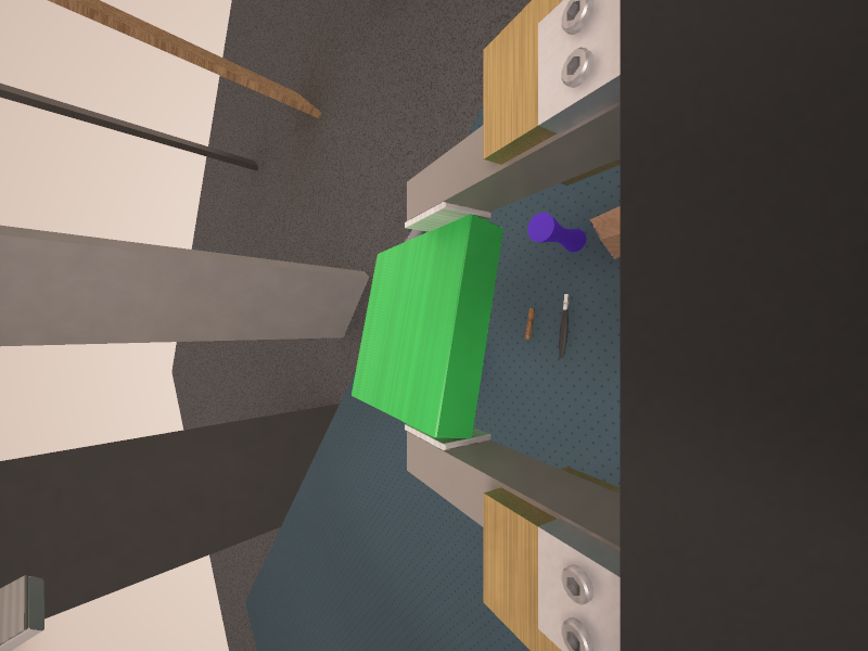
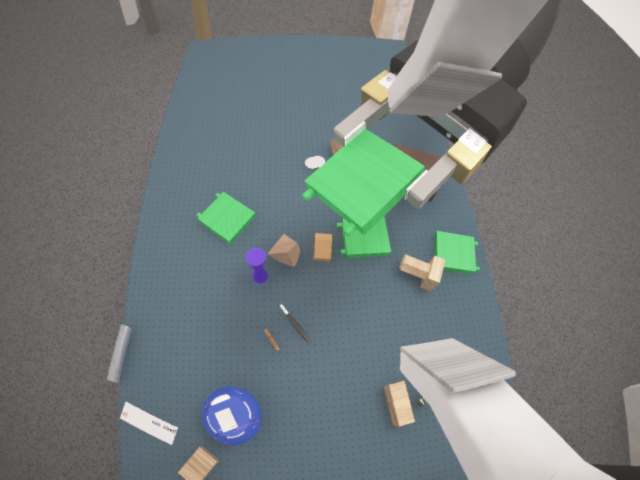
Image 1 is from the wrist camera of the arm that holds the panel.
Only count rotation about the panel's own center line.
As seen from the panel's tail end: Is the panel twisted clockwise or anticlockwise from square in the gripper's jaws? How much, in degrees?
11 deg clockwise
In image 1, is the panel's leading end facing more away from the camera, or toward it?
away
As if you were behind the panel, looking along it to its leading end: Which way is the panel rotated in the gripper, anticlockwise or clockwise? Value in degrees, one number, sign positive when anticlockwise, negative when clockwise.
-11
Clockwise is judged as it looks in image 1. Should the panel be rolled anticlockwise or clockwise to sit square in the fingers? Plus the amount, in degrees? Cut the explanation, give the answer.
11 deg anticlockwise
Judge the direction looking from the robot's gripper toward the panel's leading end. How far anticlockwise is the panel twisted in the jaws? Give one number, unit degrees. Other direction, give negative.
-11
